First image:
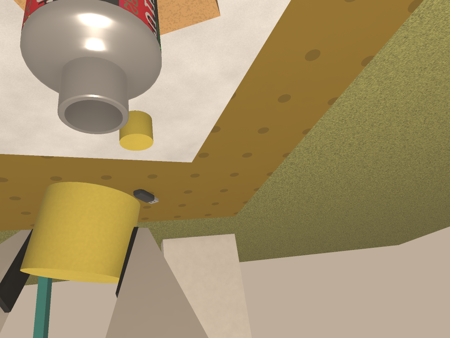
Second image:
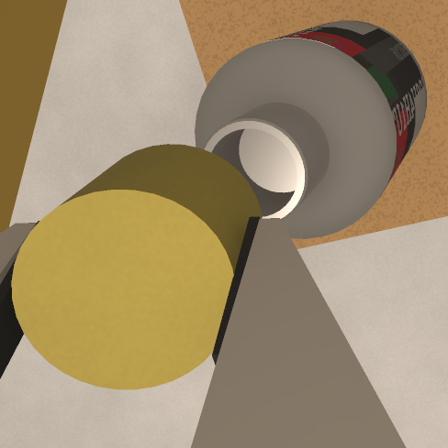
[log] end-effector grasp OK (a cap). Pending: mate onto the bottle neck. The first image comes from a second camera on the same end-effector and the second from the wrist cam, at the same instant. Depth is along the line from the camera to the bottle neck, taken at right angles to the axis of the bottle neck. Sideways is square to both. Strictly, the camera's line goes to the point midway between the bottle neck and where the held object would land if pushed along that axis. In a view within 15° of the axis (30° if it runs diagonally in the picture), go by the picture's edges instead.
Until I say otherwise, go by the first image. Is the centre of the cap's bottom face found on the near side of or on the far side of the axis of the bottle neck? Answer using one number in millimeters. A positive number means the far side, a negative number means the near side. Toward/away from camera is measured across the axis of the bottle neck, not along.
0.2
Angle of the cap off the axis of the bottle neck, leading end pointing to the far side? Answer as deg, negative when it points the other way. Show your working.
Leading end at (95, 198)
20 mm back along its center line: (78, 265)
If it were straight, that would be at (93, 264)
The difference has a component of 1.1 px to the far side
At about 0.76 px/mm, that's 1.1 / 0.76 = 1.4 mm
Its tail end leans asin(1.4 / 20) = 4° that way, so its leading end points to the near side
Final answer: -4
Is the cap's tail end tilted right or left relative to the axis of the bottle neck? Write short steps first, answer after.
Leading end at (95, 198)
20 mm back along its center line: (78, 265)
If it were straight, that would be at (93, 264)
The difference has a component of 15.3 px left
At about 3.87 px/mm, that's 15.3 / 3.87 = 4.0 mm
Its tail end leans asin(4.0 / 20) = 12° that way, so its leading end points right
Final answer: Left
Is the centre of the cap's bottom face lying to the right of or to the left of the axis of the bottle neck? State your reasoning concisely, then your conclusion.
Leading end at (95, 198), bottle neck at (94, 117)
Gap along the axis ≈ 30.2 mm
Pushed straight on, it lands at (97, 117)
Its miss has a component of 2.6 px right
Scale that way ≈ 3.11 px/mm
Offset = 2.6 / 3.11 = 0.8 mm
Final answer: Right
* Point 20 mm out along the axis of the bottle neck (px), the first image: (93, 168)
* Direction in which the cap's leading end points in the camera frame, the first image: [0.06, -0.90, 0.44]
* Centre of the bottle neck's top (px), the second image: (252, 173)
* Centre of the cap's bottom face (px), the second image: (175, 226)
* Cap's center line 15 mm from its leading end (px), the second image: (145, 265)
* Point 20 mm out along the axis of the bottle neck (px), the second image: (208, 207)
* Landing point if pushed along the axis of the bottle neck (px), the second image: (248, 171)
